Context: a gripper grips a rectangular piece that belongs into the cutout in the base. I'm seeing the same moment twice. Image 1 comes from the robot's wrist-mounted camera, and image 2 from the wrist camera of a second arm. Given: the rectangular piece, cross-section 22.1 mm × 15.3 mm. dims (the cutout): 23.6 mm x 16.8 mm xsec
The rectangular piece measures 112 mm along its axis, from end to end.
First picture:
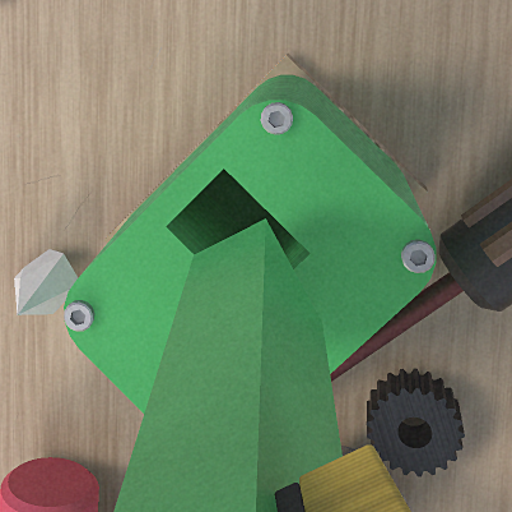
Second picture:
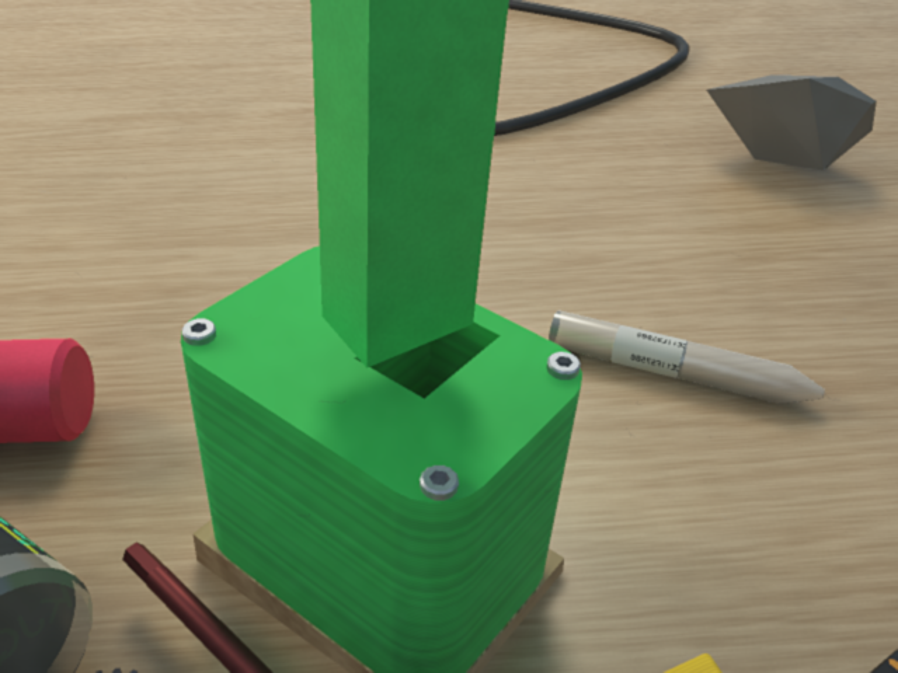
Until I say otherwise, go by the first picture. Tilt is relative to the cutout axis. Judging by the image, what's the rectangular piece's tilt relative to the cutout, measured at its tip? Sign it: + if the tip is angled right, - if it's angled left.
-2°
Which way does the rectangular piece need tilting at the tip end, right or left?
Right
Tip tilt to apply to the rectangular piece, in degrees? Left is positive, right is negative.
-2°
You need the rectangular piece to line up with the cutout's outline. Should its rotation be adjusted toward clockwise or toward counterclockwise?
It should be adjusted toward counterclockwise.
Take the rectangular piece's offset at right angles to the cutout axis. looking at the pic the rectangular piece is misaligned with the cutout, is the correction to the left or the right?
to the left
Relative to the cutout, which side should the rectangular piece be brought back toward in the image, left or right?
Left
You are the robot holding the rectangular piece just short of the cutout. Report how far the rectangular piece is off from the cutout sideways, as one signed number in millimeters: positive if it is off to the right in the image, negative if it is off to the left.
+6.0 mm
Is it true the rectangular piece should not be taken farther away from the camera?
Yes
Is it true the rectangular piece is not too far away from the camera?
No
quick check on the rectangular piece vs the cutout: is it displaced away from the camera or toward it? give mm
away from the camera, 5.1 mm
